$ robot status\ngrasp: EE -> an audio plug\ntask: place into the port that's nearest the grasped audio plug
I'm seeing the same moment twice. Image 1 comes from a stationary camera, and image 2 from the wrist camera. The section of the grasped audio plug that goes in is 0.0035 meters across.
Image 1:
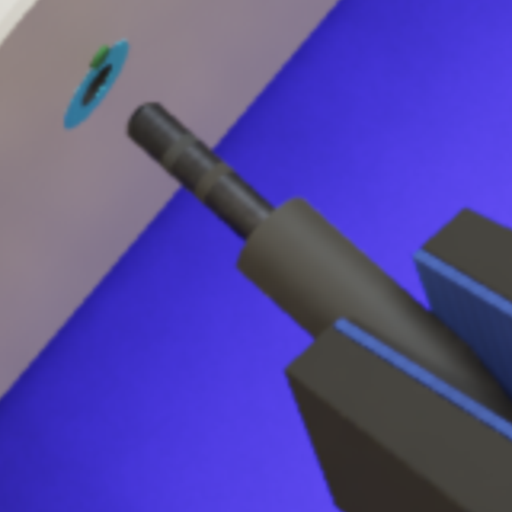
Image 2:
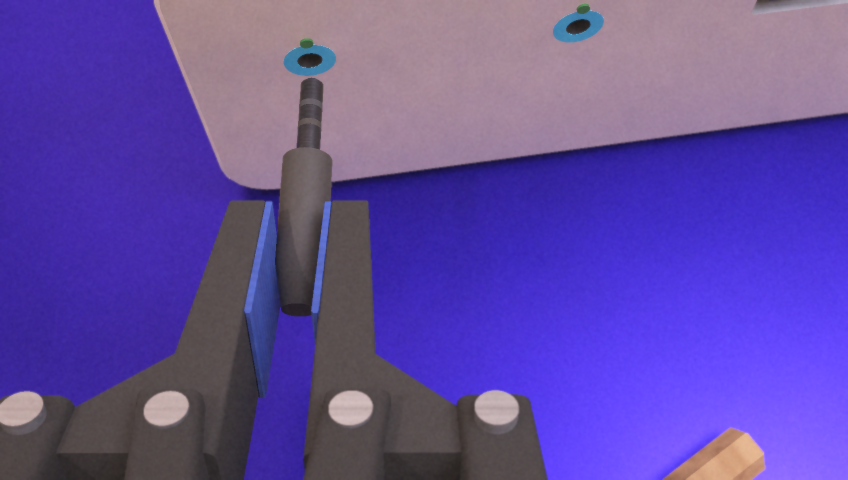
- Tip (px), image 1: (138, 115)
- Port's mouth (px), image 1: (96, 85)
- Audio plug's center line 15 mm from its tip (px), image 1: (280, 242)
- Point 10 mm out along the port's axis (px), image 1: (201, 158)
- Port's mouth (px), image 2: (309, 60)
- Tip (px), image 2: (312, 82)
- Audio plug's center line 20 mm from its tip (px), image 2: (305, 196)
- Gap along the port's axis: 4.1 mm
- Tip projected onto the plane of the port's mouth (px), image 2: (309, 60)
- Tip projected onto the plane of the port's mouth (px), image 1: (95, 85)
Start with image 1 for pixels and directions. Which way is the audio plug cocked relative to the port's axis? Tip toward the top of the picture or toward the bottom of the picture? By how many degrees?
7° up
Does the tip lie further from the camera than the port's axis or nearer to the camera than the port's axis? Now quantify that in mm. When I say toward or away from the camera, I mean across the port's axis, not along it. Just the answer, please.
0.0 mm
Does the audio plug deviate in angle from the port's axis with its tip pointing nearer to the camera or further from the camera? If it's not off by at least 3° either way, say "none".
Further
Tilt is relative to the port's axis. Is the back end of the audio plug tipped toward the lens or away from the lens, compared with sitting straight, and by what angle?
Toward the lens, 6°
